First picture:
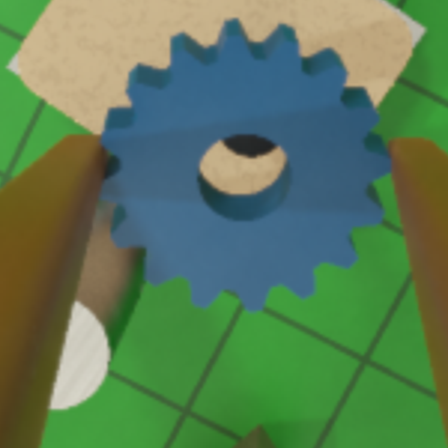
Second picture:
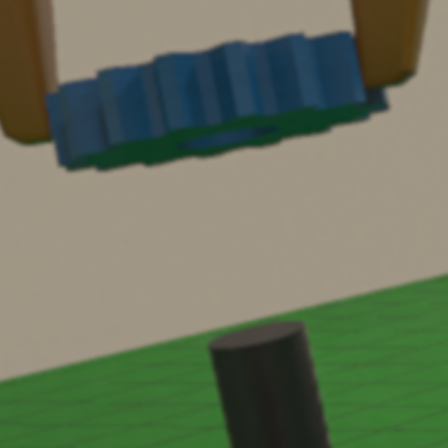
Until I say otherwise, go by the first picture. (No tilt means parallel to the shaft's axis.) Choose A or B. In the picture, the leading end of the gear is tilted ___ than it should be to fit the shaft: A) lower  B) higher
B
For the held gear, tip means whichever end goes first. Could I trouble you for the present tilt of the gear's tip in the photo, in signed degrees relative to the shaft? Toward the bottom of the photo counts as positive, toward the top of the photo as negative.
-12°
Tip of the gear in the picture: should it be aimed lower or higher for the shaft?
lower
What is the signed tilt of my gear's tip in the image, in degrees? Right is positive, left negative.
-3°
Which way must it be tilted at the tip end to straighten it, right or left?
right
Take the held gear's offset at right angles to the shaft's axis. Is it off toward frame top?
No
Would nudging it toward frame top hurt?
No
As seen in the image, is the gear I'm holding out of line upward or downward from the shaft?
downward
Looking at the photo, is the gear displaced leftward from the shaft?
Yes
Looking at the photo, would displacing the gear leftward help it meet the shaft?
No
